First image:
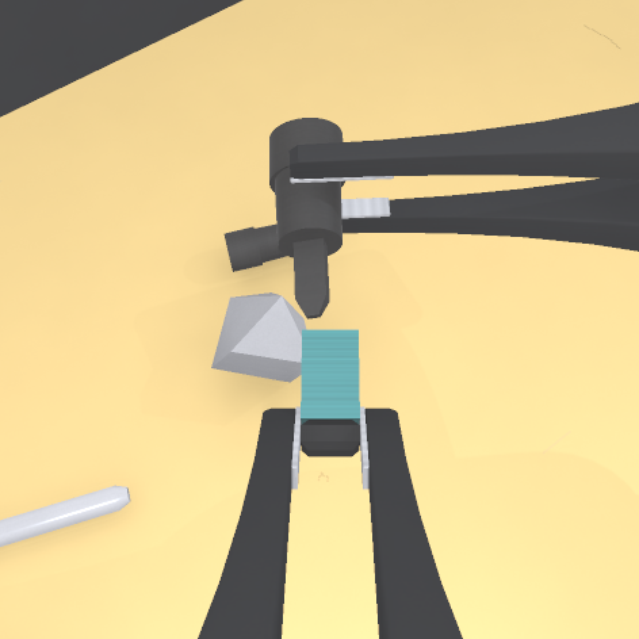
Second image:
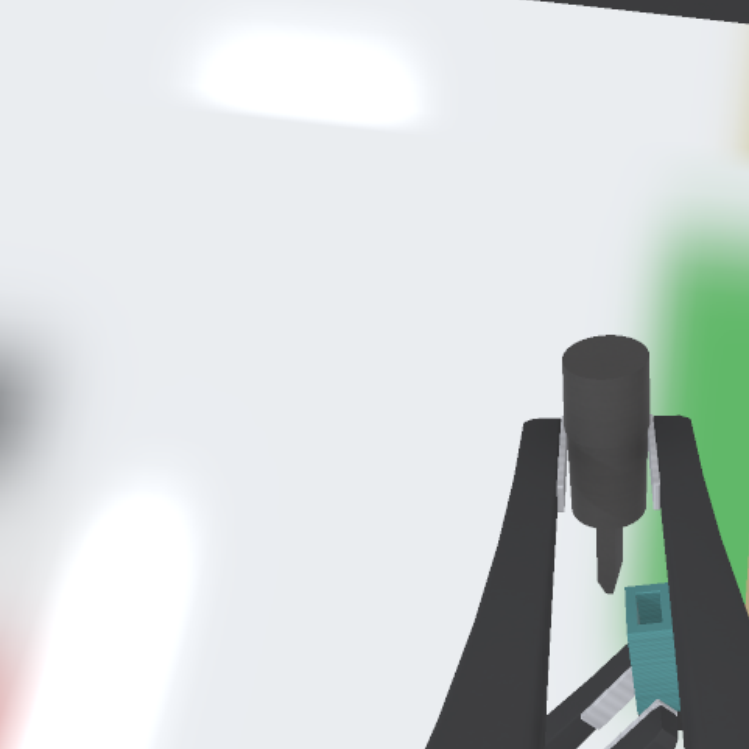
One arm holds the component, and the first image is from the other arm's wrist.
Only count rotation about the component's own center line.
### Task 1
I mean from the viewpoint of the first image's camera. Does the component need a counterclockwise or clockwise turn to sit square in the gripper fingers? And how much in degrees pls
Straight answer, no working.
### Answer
12 degrees clockwise
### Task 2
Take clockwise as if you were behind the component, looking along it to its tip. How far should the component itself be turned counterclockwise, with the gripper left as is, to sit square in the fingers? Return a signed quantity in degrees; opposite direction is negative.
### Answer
12
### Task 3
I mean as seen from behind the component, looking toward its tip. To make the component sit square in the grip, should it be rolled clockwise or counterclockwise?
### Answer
Counterclockwise
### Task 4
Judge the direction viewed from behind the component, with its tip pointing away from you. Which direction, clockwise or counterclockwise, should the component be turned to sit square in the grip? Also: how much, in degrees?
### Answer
12 degrees counterclockwise
